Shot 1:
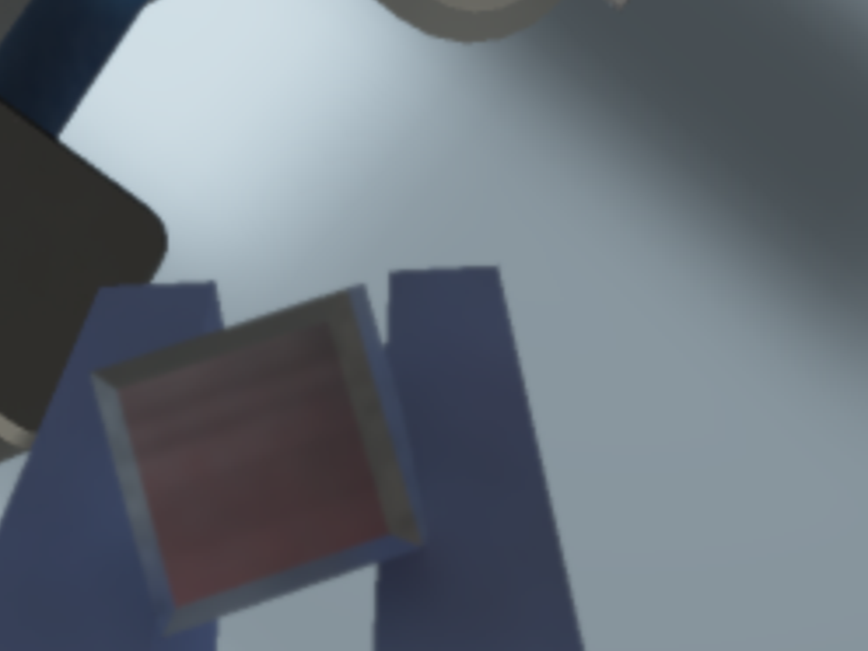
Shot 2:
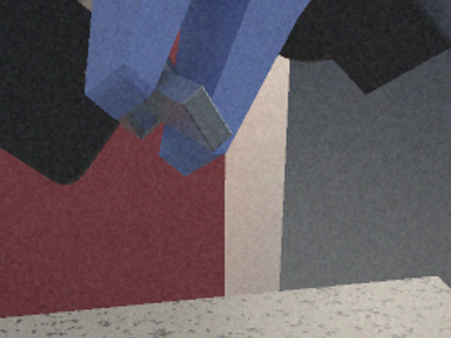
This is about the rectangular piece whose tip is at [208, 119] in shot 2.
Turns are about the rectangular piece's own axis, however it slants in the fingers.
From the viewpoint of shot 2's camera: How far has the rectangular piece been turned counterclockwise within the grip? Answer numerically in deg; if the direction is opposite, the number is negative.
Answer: -15

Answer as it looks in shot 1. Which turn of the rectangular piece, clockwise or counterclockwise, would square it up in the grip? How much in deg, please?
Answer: 15 degrees clockwise
